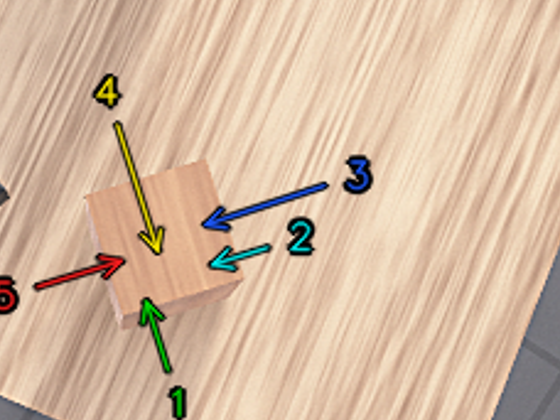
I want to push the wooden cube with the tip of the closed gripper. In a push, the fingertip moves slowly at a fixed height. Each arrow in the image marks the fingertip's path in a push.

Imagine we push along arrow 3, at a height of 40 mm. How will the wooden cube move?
It slides along with almost no turn.

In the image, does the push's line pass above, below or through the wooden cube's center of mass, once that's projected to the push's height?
Through it

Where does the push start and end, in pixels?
From [324, 185] to [205, 224]
